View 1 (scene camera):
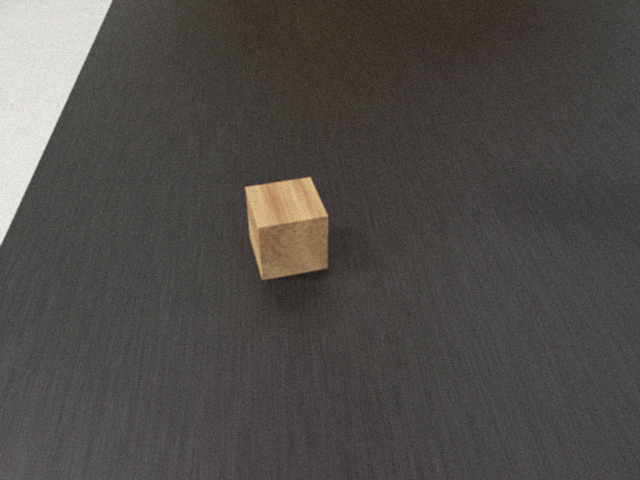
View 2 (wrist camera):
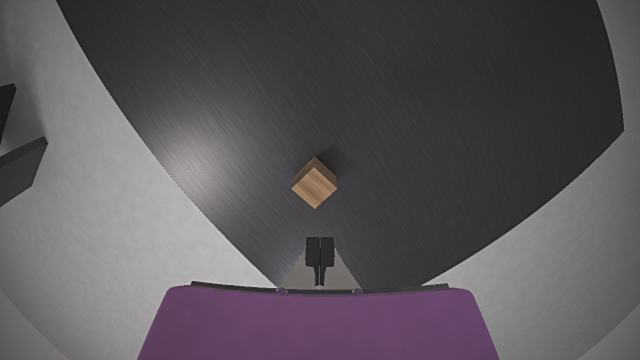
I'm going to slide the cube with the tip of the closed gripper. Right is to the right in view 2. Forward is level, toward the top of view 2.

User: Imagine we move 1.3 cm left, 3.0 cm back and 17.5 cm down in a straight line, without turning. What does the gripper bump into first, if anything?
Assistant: The cube
